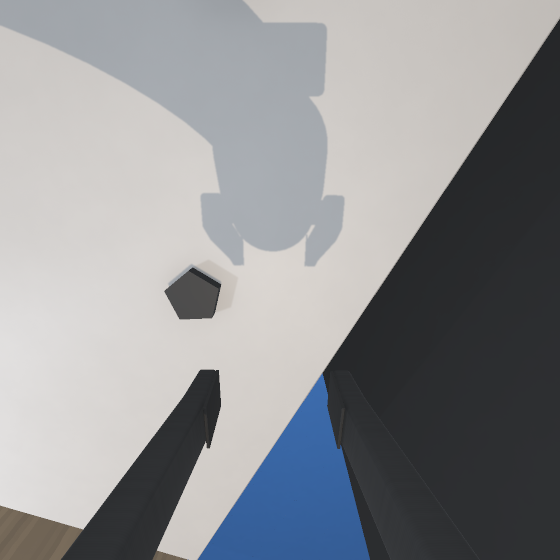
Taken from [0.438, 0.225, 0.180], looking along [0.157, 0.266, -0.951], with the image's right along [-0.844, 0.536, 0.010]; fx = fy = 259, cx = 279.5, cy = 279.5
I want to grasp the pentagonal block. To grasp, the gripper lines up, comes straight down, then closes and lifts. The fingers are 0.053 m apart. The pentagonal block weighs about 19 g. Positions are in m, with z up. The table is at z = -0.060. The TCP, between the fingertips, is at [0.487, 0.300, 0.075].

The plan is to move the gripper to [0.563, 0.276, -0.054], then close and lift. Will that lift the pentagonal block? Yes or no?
Yes
